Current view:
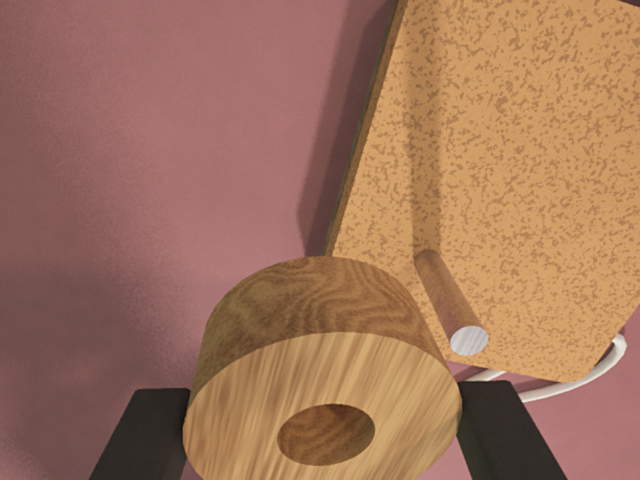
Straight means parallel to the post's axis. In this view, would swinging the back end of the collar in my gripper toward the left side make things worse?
No
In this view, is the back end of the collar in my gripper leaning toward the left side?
No
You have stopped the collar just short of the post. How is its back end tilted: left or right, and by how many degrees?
Right, 4°
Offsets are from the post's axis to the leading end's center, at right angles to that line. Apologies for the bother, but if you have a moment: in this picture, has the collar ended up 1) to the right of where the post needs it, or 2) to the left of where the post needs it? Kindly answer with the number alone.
2
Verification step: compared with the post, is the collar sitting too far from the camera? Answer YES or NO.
NO
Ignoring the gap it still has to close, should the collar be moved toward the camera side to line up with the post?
No
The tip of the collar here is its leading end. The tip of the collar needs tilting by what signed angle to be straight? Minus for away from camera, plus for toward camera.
-5°
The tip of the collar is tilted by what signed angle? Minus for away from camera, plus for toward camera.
+5°
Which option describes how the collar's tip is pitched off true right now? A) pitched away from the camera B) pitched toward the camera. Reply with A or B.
B
